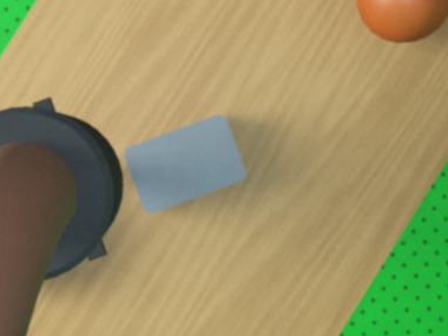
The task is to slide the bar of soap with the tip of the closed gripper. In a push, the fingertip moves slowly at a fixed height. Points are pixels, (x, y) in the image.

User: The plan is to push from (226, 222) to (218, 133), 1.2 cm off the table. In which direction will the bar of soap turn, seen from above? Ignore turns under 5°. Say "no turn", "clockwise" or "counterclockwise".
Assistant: counterclockwise
